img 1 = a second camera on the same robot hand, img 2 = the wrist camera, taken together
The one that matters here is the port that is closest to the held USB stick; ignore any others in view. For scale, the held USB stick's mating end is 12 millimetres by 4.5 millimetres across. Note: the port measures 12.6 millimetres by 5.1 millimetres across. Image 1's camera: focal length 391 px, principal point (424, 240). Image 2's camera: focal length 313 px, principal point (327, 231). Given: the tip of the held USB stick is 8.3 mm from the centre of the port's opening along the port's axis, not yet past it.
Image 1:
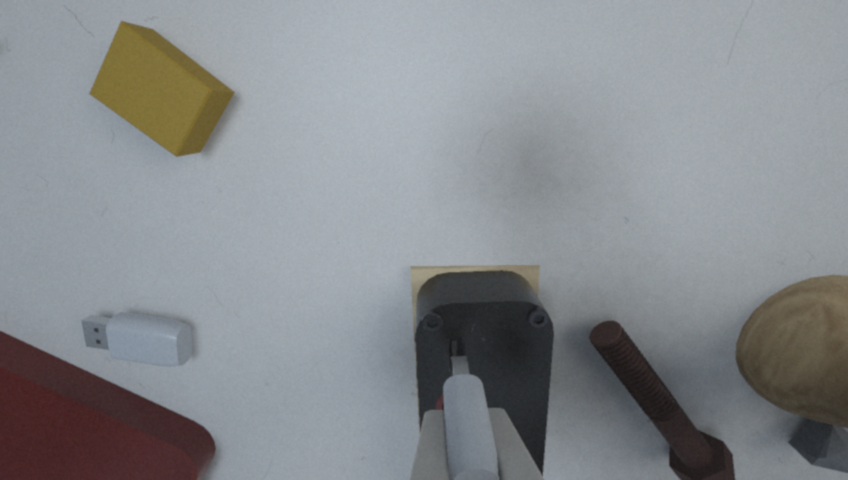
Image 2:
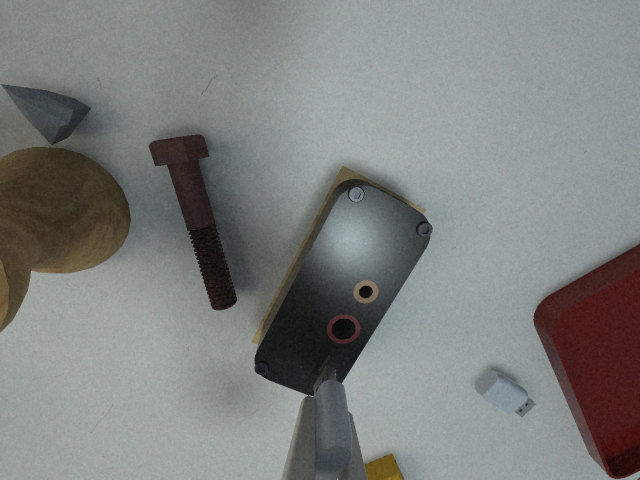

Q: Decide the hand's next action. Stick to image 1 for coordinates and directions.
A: It's lined up and straight, so slide it straight in.
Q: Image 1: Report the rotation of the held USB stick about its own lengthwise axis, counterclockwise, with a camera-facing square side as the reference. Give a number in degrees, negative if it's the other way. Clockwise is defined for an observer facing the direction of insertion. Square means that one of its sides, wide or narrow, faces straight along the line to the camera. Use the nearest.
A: -6
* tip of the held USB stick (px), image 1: (459, 373)
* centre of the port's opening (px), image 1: (457, 355)
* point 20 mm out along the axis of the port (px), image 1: (463, 400)
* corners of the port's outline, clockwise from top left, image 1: (448, 338), (465, 337), (465, 371), (449, 372)
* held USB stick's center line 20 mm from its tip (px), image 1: (466, 426)
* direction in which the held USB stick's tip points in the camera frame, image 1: [0.00, -0.33, 0.94]
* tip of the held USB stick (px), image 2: (324, 376)
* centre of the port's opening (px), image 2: (322, 364)
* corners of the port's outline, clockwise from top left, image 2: (324, 351), (334, 355), (321, 376), (311, 372)
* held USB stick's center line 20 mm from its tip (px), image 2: (327, 415)
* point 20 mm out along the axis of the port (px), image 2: (324, 398)
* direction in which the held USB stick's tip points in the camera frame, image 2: [-0.06, -0.27, 0.96]
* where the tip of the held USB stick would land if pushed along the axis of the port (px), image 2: (323, 363)
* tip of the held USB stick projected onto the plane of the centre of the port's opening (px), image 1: (456, 356)
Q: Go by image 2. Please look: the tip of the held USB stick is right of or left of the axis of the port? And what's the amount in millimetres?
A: right, 0.3 mm
